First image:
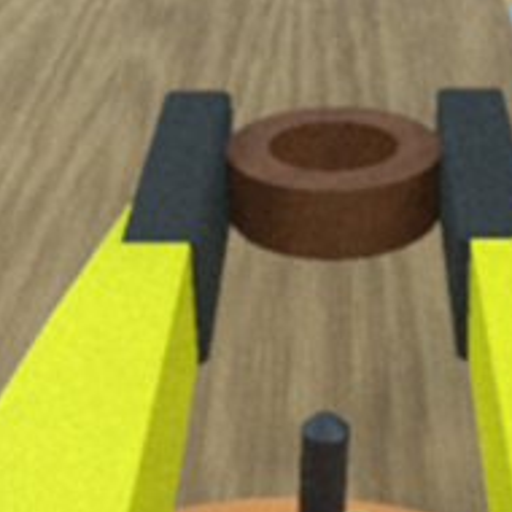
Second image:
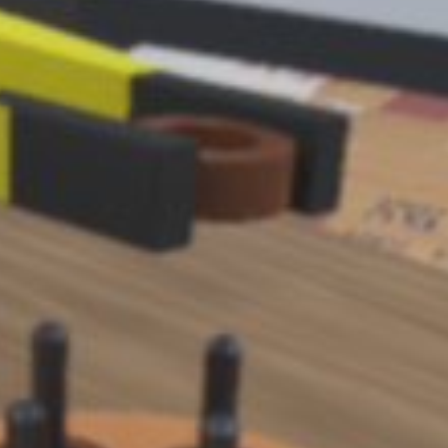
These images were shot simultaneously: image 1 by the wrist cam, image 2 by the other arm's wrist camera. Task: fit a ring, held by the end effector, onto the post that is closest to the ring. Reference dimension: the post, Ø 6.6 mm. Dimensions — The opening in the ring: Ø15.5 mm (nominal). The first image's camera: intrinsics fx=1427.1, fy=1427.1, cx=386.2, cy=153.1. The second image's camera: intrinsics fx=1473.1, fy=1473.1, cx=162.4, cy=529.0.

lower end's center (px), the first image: [334, 213]
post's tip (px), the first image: [326, 418]
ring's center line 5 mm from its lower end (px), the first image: [334, 175]
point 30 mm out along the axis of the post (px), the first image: [336, 214]
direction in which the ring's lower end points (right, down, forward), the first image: [0.00, 0.92, 0.40]
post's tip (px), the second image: [220, 417]
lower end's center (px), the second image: [202, 198]
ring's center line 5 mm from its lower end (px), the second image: [205, 164]
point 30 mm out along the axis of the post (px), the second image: [234, 234]
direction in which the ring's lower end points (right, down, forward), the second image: [-0.08, 0.88, 0.47]
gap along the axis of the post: 33.4 mm
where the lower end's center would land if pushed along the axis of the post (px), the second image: [188, 401]
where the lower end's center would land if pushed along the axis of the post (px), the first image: [322, 448]

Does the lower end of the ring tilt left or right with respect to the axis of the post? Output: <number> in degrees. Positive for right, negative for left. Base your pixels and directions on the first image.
3

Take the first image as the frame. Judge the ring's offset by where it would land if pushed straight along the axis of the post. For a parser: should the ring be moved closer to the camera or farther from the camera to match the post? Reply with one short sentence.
It should be moved farther from the camera.

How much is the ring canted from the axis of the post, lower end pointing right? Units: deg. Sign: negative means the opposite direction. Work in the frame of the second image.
-1
